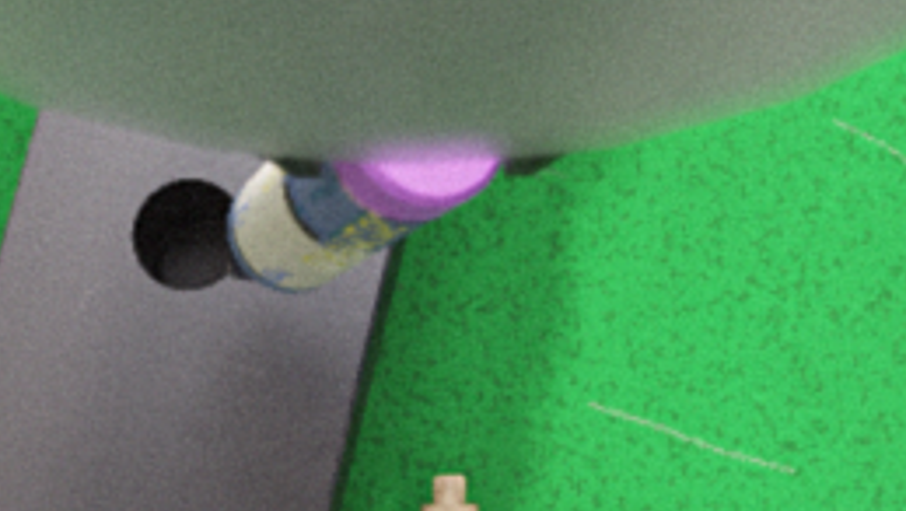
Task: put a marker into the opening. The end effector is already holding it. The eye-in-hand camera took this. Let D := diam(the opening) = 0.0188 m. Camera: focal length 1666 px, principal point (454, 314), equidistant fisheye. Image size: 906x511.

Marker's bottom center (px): (234, 273)
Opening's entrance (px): (188, 234)
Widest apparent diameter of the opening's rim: 115 px
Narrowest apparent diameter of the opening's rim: 111 px
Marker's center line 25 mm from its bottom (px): (273, 243)
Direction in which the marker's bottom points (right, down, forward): [-0.34, 0.14, 0.93]
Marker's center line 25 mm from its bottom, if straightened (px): (214, 242)
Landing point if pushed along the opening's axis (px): (243, 288)
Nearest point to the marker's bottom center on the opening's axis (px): (176, 216)
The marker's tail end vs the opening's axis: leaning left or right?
Right
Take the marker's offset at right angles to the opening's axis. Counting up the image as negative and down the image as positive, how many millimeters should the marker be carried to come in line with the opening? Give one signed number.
-9 mm
